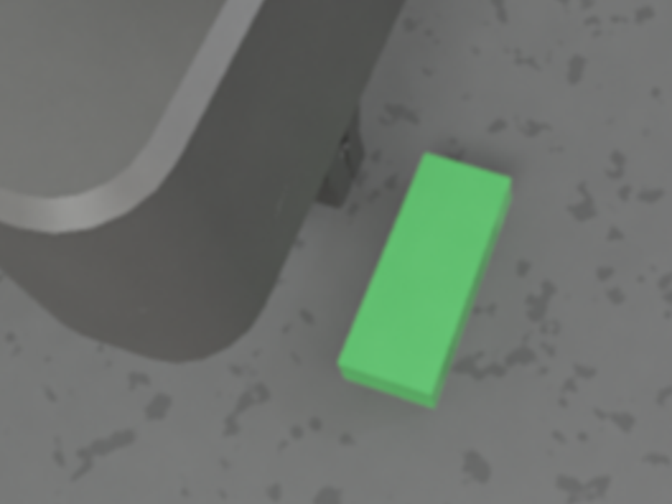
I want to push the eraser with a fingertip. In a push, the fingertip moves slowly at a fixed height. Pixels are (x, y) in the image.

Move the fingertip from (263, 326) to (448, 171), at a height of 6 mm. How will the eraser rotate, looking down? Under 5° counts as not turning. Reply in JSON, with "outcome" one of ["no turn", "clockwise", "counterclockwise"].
{"outcome": "clockwise"}
